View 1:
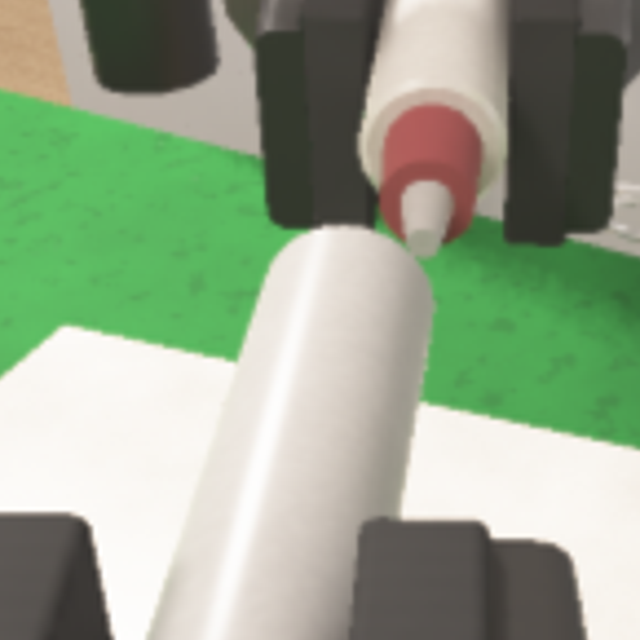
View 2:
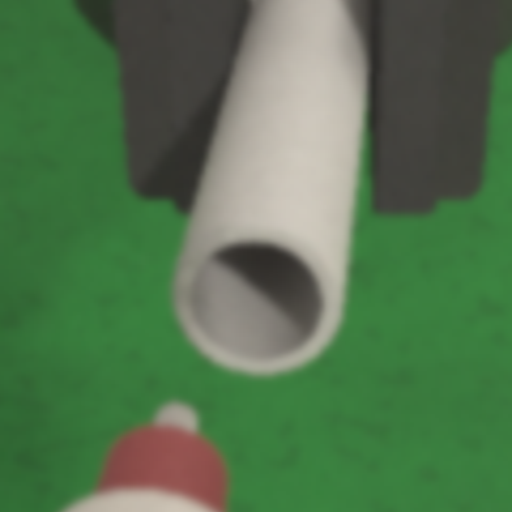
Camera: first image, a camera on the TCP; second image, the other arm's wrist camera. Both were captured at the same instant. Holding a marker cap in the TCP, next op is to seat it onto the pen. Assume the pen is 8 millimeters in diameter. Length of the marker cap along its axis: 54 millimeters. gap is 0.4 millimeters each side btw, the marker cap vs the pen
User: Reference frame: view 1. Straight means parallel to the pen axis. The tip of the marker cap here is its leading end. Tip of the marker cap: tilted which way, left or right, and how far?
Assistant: 2° to the right
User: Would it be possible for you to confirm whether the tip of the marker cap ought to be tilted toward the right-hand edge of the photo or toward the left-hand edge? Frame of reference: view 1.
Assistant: It ought to be tilted toward the left-hand edge.
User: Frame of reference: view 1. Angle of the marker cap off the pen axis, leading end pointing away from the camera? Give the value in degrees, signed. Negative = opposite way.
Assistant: 0
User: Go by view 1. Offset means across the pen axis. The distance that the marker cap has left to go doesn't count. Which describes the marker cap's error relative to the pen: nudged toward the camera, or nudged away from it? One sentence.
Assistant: It's nudged toward the camera.
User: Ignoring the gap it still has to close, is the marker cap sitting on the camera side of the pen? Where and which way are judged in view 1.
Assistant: Yes
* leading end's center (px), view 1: [349, 301]
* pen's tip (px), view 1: [423, 243]
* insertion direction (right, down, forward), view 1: [0.07, -0.66, 0.75]
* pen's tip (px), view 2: [176, 420]
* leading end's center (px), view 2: [256, 302]
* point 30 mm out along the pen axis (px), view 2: [217, 200]
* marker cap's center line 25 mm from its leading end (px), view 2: [288, 139]
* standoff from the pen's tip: 11 mm
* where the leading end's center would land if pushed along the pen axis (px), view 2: [245, 394]
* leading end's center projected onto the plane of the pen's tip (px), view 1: [363, 218]
